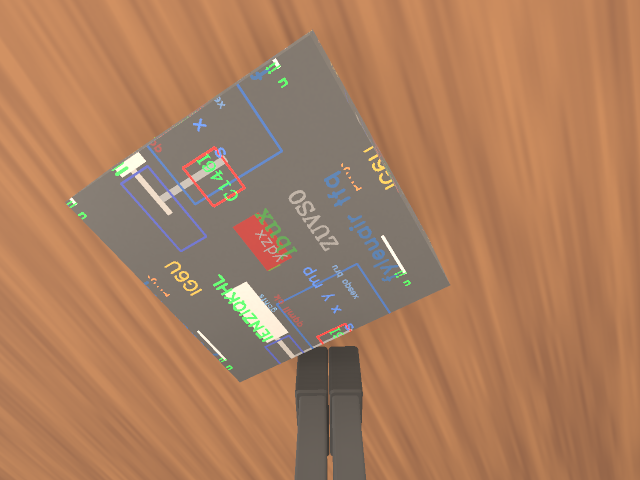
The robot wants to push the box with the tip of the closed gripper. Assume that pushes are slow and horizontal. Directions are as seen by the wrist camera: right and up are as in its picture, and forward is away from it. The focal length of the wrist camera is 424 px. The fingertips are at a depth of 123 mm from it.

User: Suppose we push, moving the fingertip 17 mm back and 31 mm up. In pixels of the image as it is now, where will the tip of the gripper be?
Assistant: [329, 277]

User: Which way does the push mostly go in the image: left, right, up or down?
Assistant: up

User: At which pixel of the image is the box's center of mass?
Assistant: [272, 222]

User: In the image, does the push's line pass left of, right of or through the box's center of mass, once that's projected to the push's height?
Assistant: Right of it

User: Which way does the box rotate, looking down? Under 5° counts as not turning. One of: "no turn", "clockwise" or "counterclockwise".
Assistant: counterclockwise
